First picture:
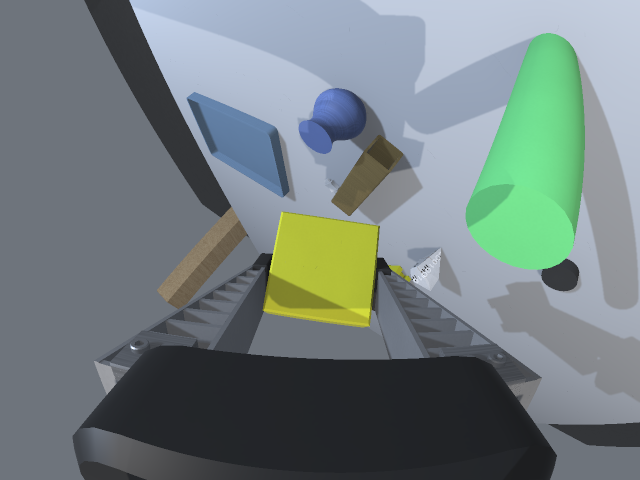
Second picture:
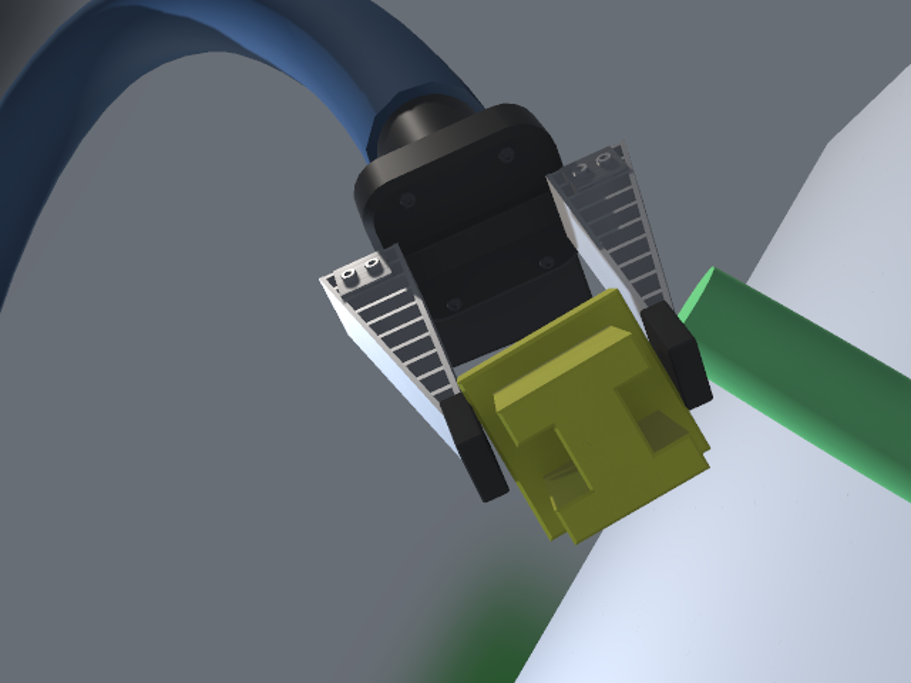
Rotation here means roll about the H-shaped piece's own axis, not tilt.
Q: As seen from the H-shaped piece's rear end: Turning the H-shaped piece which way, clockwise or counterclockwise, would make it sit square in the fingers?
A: counterclockwise
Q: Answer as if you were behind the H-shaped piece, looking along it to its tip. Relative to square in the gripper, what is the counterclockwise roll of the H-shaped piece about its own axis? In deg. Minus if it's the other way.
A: -6
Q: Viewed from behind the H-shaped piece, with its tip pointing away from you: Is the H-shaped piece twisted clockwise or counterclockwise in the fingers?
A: clockwise
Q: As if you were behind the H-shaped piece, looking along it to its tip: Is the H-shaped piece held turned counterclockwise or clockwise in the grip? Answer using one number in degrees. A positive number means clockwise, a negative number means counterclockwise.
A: +6
